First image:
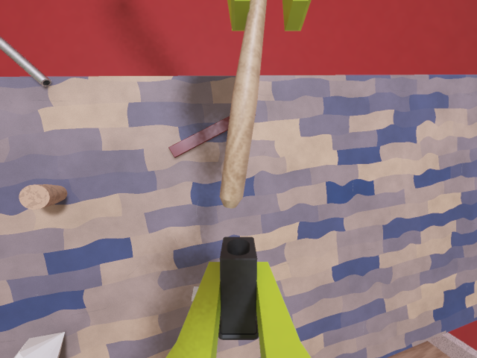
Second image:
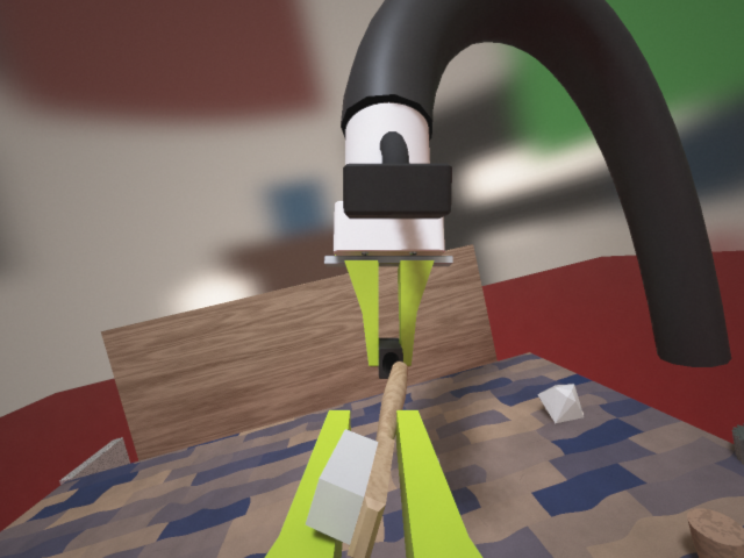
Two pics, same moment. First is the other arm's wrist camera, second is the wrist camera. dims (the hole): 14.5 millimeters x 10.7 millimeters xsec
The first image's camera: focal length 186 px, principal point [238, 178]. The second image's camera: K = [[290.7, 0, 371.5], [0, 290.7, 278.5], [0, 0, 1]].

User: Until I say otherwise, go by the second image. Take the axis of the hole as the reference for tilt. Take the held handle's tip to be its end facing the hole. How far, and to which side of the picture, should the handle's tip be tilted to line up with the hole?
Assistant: 8° to the left
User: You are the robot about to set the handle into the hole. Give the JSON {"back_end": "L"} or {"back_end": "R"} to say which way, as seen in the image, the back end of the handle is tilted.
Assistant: {"back_end": "L"}
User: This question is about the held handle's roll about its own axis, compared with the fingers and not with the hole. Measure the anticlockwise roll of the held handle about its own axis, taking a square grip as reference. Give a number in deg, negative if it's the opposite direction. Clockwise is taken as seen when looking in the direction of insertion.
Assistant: -17
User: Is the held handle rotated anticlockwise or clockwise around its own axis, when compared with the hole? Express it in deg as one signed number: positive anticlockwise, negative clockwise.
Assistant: -17
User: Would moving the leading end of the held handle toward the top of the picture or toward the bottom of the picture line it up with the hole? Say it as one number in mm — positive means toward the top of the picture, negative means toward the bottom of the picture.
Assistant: -0.1
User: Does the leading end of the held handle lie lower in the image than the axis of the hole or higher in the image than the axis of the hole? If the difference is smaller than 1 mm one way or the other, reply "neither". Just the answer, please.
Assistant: neither
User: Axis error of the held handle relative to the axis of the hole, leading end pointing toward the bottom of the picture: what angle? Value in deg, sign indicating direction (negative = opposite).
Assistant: 1
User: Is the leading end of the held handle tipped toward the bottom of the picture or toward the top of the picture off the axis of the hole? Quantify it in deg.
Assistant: down, 1°
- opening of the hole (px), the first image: [238, 246]
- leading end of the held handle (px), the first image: [230, 205]
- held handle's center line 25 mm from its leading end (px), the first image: [238, 148]
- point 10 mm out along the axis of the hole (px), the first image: [238, 226]
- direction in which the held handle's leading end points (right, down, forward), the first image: [-0.14, 0.97, 0.18]
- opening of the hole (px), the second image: [390, 363]
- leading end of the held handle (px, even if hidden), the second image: [399, 371]
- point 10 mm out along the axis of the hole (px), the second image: [391, 367]
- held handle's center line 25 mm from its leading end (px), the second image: [396, 384]
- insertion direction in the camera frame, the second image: [0.00, 0.06, 1.00]
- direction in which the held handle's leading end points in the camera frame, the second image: [0.14, 0.07, 0.99]
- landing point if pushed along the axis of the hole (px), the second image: [396, 363]
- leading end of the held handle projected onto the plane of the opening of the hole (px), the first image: [230, 246]
